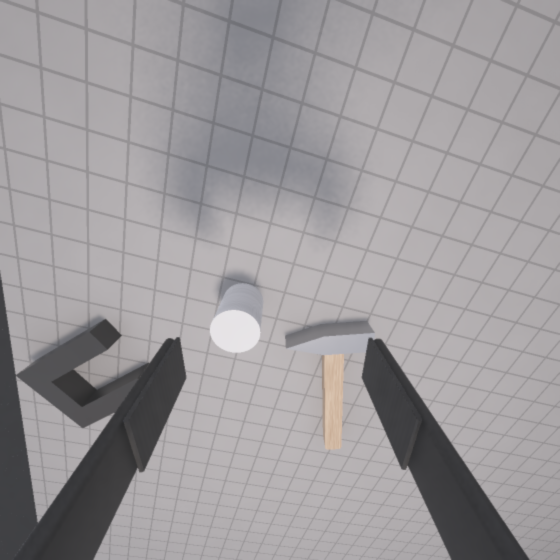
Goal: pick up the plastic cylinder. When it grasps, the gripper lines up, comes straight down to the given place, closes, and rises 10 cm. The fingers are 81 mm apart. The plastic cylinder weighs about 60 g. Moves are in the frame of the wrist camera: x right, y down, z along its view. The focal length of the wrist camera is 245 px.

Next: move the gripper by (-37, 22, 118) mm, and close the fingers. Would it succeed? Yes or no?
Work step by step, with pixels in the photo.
Open fingertips: (194, 340) and (281, 341)
Their height above the table: 29 mm
Way in: clear.
The fingers overlap it by 25 mm from their tips.
They only catch its edge, so the first finger pushes it aside.
Answer: No
